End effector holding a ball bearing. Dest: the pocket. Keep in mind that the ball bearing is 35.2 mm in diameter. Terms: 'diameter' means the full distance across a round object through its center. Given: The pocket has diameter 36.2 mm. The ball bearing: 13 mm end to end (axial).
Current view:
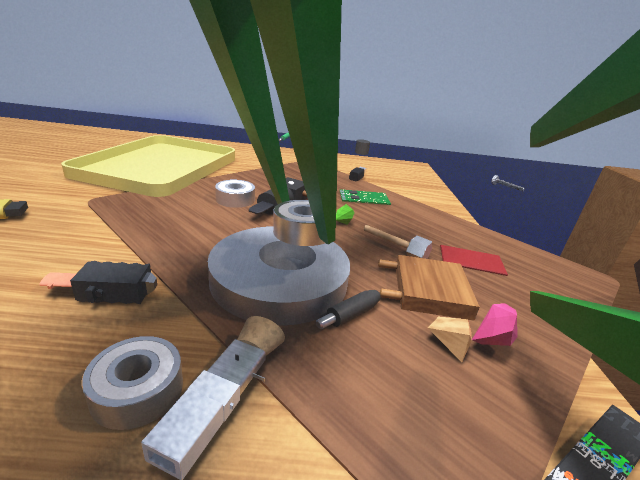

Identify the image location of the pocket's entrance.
(287, 254)
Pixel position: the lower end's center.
(303, 232)
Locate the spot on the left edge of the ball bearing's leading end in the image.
(273, 230)
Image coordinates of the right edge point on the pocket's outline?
(316, 256)
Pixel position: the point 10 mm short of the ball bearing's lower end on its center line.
(304, 216)
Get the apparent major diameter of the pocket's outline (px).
57 px
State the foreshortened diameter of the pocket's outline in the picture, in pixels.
29 px
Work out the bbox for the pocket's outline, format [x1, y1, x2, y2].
[259, 240, 316, 270]
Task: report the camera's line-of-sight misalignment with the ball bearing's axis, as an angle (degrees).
65°
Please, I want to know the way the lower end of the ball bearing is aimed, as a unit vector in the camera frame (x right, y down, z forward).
[-0.07, 0.90, 0.44]
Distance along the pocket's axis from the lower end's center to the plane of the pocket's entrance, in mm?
22.5 mm
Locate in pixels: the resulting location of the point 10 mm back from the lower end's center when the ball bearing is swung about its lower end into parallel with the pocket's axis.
(305, 216)
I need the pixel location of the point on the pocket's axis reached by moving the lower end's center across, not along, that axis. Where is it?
(290, 222)
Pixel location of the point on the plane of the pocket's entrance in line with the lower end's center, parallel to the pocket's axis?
(300, 265)
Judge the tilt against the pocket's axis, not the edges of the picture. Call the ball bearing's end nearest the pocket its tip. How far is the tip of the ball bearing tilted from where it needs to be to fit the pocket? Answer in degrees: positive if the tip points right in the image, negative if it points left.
+2°
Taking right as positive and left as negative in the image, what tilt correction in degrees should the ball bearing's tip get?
-2°
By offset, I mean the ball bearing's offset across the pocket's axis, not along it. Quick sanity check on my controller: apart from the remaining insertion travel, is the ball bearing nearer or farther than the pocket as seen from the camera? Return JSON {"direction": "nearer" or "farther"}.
{"direction": "nearer"}
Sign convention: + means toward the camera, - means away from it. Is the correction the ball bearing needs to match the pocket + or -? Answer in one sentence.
The correction is -.
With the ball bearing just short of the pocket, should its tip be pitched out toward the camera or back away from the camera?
Back away from the camera
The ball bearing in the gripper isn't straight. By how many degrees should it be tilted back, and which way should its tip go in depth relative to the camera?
2°, tip away from the camera
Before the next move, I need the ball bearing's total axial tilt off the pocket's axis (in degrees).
3°
